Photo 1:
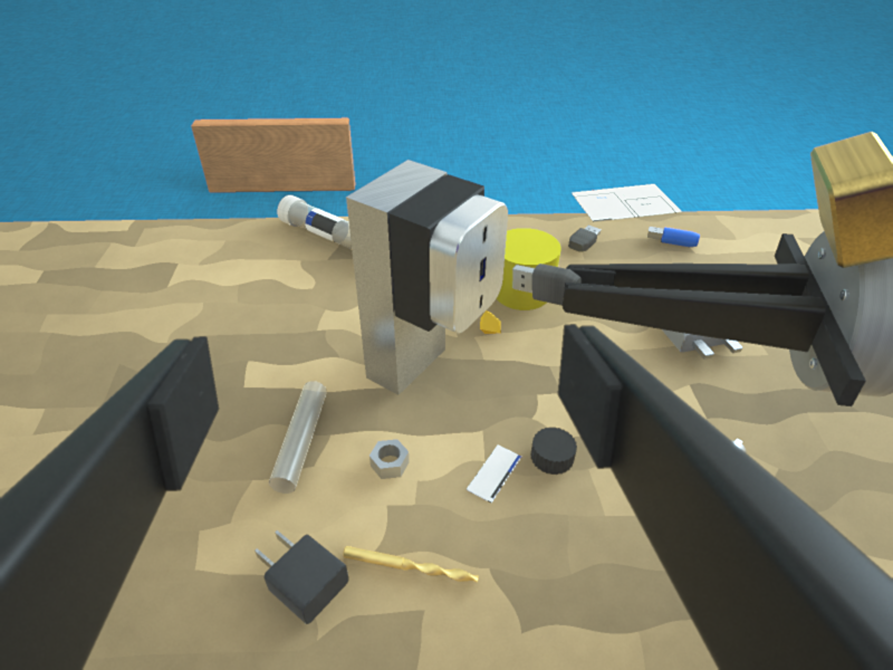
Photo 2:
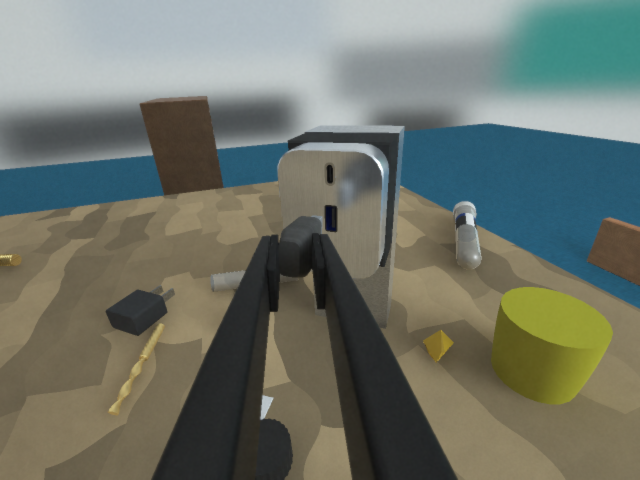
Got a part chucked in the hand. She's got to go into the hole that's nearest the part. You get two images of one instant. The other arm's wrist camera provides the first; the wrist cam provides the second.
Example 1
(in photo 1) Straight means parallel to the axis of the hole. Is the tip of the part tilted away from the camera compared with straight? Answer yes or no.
yes
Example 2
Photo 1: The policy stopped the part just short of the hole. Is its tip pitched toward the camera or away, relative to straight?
Its tip is pitched away from the camera.
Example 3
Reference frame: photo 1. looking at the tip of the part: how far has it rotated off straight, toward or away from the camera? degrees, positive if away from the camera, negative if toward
+2°
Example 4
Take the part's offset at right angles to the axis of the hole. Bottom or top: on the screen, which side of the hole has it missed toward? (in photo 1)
top
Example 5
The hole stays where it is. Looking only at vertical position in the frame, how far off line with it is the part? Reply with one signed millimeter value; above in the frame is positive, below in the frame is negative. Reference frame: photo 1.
+2.3 mm
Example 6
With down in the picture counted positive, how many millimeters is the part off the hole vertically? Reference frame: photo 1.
-2.3 mm
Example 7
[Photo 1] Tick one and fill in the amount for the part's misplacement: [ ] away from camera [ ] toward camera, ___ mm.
Toward camera, 2.1 mm
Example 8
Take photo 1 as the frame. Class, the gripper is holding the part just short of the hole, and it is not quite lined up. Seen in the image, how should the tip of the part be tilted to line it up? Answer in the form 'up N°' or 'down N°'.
up 9°
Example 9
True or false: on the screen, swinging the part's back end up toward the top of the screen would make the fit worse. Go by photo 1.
True
